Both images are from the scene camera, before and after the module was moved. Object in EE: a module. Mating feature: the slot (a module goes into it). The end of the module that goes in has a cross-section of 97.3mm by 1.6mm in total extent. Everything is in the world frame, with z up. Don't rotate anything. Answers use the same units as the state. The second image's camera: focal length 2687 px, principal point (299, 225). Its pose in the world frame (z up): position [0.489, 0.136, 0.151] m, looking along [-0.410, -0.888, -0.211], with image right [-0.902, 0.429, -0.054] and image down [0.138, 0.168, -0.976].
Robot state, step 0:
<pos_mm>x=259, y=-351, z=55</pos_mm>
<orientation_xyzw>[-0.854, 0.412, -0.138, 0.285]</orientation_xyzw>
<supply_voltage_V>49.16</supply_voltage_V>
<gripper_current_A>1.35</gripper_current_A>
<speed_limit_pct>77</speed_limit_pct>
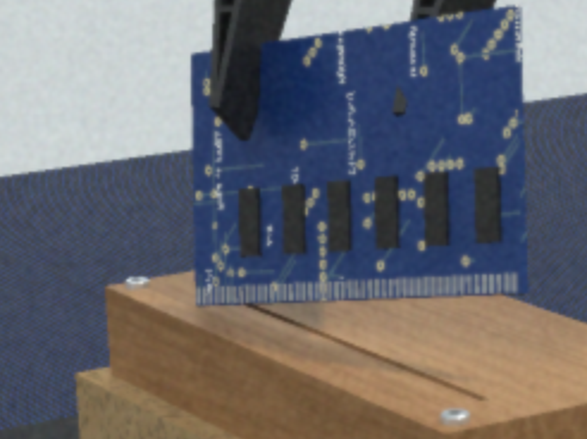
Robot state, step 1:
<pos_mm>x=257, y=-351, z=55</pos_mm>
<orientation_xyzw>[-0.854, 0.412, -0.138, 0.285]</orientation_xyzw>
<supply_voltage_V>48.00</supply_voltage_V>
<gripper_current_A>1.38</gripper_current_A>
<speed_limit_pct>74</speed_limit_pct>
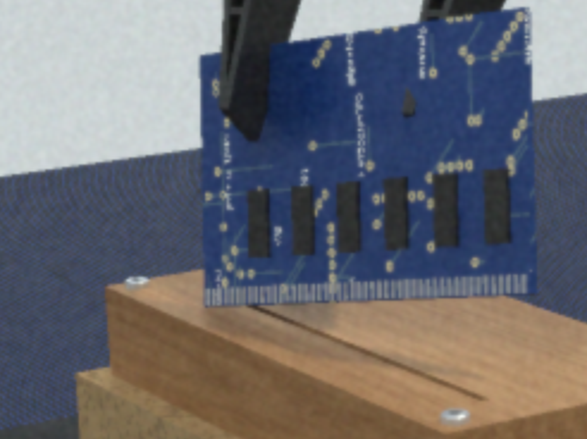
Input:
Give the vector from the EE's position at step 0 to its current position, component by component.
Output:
x=-2, y=0, z=0
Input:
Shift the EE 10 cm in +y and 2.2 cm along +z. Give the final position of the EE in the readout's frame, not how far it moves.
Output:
x=257, y=-251, z=77
